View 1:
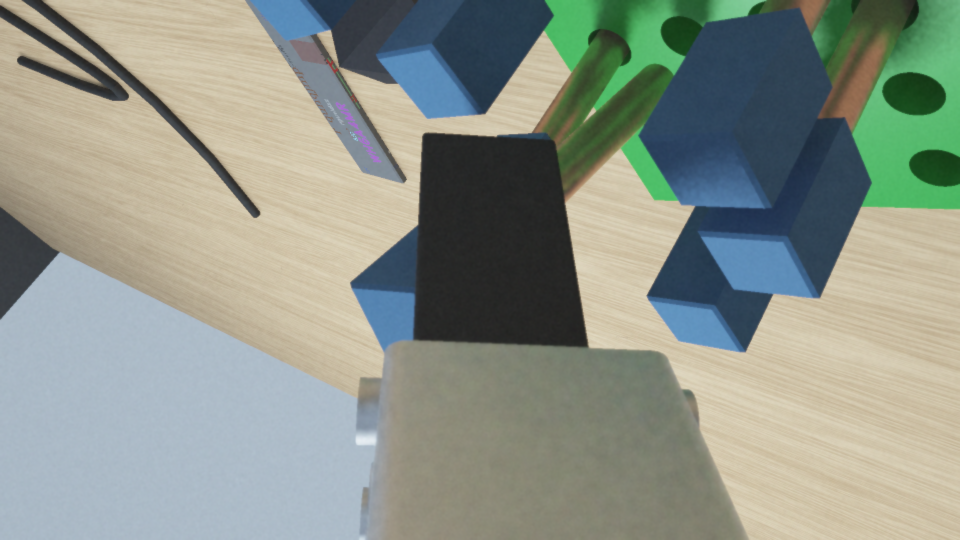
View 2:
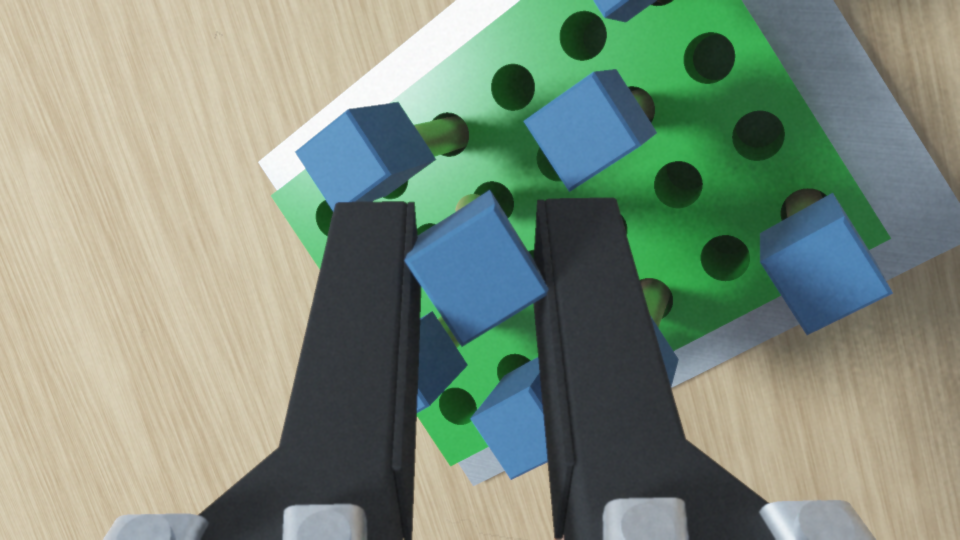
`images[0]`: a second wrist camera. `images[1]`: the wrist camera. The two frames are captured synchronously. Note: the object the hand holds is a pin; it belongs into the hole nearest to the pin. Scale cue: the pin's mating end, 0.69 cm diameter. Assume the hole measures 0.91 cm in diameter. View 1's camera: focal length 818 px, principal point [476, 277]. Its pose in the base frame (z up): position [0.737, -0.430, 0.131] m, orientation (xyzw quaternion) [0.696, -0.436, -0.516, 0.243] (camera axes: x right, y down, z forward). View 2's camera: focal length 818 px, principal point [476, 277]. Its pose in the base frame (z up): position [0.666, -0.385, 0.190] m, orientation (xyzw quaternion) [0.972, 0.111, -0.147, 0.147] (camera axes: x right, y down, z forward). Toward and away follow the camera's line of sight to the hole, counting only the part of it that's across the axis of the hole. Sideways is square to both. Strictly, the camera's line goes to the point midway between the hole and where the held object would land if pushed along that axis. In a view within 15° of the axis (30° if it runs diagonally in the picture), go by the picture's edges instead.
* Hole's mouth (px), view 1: [685, 37]
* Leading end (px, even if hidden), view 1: [659, 81]
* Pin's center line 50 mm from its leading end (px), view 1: [495, 236]
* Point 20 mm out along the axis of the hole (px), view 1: [634, 120]
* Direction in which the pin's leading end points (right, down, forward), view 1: [0.57, -0.56, 0.60]
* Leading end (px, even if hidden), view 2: [473, 211]
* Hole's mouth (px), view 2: [492, 203]
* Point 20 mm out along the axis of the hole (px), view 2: [460, 221]
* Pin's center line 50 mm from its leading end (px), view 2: [475, 249]
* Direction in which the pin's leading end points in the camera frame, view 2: [-0.01, -0.18, 0.98]
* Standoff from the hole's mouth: 10 mm
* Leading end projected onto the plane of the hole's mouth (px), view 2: [488, 202]
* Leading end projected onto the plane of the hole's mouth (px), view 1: [683, 40]
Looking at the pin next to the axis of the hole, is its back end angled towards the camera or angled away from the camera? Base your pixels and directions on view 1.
Towards
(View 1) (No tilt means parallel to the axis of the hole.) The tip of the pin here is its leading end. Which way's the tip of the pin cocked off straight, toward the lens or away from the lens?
Away
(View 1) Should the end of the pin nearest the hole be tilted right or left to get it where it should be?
left
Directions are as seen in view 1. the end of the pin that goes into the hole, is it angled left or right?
right
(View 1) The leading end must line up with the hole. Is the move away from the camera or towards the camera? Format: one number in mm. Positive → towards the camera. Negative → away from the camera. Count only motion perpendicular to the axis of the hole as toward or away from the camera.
+1
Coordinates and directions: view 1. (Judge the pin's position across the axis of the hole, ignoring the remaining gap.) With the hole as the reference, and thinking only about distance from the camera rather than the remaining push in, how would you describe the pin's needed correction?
Closer to the camera
